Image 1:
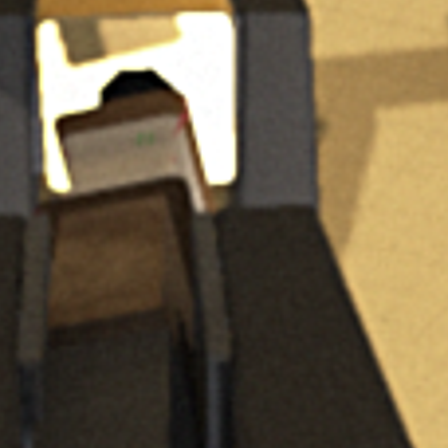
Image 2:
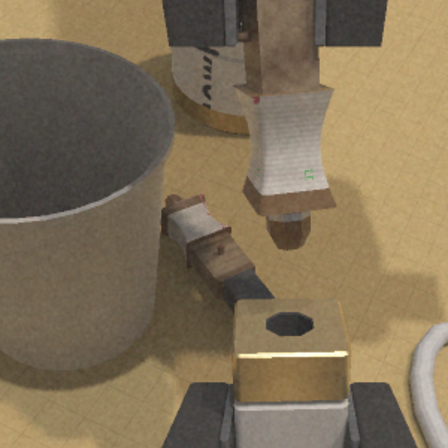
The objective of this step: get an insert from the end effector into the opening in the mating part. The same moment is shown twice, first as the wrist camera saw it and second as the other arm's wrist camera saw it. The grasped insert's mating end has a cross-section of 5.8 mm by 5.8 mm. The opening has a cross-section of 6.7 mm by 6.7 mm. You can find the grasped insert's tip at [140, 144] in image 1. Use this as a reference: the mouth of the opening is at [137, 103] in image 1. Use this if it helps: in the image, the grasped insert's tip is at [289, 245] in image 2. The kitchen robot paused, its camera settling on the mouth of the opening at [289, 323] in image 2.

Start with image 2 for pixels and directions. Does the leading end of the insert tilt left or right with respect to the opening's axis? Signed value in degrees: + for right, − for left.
3
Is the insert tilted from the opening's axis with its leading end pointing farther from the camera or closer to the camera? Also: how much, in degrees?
closer, 3°
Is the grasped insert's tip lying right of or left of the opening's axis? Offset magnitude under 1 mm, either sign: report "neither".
neither
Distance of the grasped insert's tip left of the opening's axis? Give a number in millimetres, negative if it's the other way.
0.1
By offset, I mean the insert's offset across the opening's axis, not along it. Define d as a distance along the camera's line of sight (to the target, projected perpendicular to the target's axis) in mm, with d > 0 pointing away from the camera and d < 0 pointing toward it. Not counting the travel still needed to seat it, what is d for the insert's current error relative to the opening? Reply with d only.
2.1
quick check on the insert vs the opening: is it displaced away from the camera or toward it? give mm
away from the camera, 2.1 mm
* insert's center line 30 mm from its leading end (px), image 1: [128, 346]
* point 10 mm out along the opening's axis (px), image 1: [140, 157]
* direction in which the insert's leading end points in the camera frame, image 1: [0.05, -0.37, 0.93]
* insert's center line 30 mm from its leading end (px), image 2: [277, 13]
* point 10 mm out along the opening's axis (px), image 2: [289, 262]
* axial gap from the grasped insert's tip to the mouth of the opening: 11.7 mm
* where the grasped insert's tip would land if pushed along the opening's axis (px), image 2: [289, 316]
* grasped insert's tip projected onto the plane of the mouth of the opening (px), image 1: [137, 81]
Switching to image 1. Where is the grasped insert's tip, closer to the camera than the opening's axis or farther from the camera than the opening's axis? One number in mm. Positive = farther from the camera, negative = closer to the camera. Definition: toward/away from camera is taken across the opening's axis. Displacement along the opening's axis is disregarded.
-2.1
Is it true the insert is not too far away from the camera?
Yes
